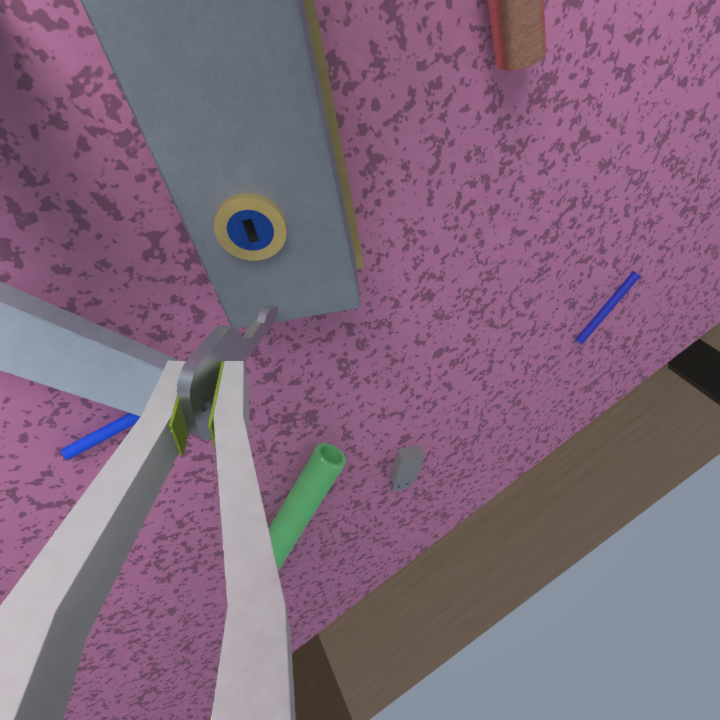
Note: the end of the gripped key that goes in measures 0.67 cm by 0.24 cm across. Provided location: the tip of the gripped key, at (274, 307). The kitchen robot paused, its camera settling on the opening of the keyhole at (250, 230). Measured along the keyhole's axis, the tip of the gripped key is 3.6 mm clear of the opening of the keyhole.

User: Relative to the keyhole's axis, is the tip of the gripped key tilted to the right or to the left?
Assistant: Right
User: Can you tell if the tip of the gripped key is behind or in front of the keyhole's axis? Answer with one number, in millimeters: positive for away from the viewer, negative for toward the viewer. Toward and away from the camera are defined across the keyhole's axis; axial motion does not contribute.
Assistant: 22.9
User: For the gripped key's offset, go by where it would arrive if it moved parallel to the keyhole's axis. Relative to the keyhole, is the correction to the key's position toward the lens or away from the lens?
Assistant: Toward the lens
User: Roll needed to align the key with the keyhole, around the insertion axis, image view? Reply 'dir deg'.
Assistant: ccw 11
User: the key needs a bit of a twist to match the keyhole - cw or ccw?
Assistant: ccw
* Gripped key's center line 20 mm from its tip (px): (242, 347)
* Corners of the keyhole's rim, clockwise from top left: (241, 220), (251, 218), (259, 240), (249, 242)
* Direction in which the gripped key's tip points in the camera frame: [0.31, -0.62, 0.72]
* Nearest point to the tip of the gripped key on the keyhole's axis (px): (249, 237)
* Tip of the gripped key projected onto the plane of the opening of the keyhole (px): (274, 300)
